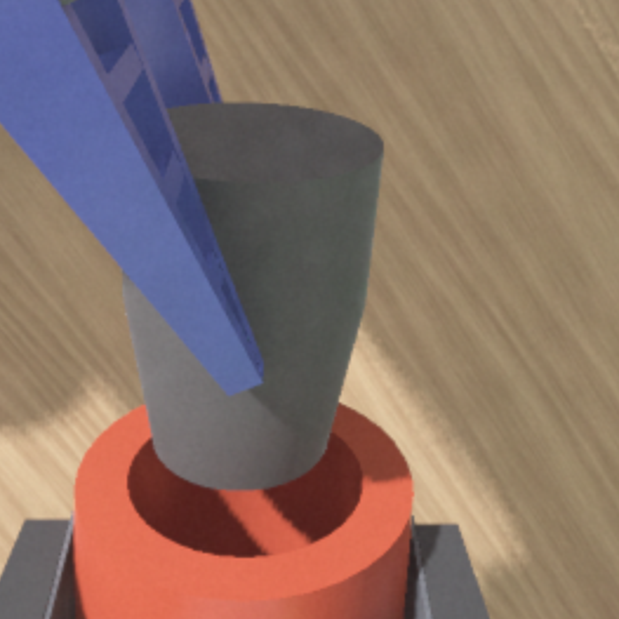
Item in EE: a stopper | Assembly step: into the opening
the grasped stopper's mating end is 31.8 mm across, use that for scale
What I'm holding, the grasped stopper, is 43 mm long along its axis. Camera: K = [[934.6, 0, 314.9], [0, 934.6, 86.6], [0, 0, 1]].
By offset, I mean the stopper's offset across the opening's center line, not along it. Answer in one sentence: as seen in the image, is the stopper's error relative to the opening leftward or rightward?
Its error is leftward.
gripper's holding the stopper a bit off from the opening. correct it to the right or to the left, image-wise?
to the right
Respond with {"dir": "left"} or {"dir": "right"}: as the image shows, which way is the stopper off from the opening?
{"dir": "left"}
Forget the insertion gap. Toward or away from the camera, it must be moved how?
Toward the camera
